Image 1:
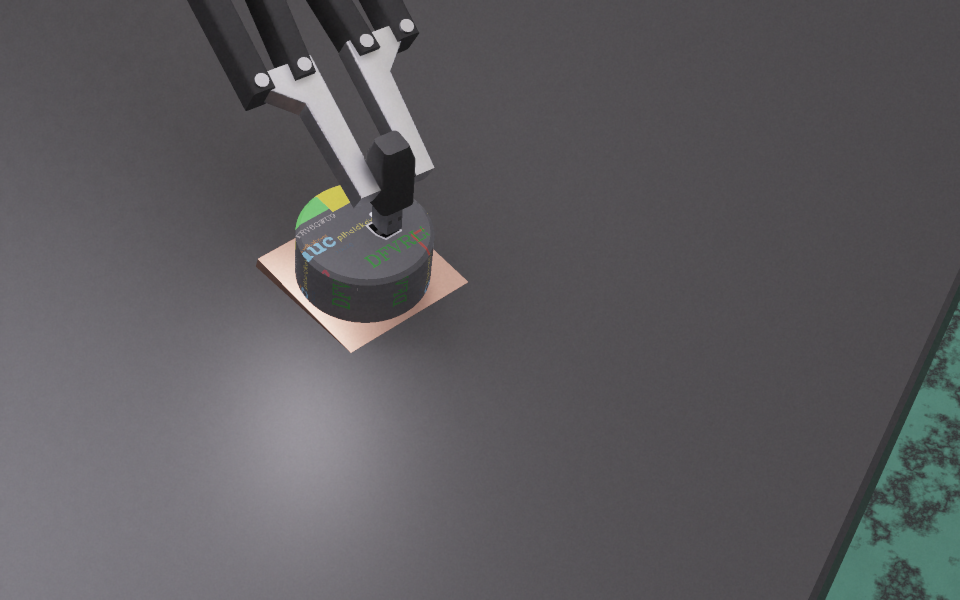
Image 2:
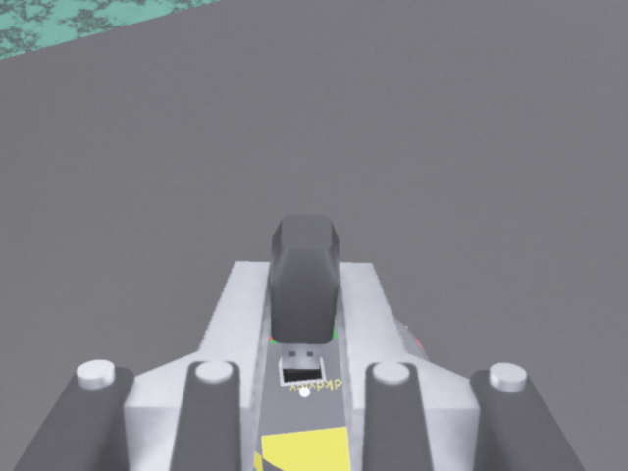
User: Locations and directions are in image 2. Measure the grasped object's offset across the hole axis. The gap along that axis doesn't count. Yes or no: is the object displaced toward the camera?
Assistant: No

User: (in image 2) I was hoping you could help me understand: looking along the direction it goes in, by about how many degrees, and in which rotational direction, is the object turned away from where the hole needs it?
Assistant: 7° clockwise

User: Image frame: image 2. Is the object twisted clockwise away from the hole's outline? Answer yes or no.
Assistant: Yes
